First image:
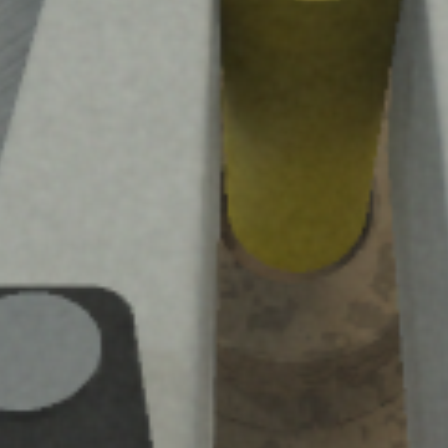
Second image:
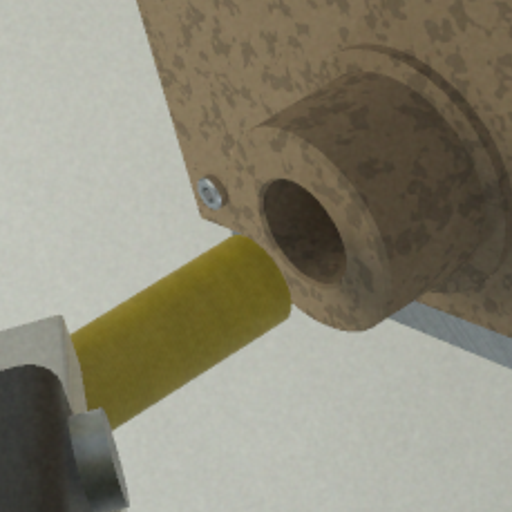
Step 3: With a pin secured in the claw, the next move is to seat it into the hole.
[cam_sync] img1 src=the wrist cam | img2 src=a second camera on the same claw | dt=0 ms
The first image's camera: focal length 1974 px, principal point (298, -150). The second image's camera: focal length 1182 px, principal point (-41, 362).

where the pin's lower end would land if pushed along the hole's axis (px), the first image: (296, 234)
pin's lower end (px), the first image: (297, 203)
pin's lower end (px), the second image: (256, 279)
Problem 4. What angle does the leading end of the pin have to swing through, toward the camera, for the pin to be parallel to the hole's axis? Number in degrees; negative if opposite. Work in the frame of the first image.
0.0
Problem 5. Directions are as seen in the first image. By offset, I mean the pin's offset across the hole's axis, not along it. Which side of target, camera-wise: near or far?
Near.
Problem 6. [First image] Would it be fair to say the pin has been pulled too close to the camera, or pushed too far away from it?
pulled
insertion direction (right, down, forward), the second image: [0.83, -0.51, 0.22]
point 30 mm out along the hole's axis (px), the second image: (20, 410)
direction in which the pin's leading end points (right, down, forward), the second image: [0.84, -0.50, 0.22]
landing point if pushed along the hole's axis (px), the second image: (317, 240)
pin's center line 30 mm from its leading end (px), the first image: (308, 13)
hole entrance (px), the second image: (300, 234)
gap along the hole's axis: 6.8 mm
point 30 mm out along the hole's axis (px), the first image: (299, 24)
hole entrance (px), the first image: (293, 201)
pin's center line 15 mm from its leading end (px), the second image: (115, 367)
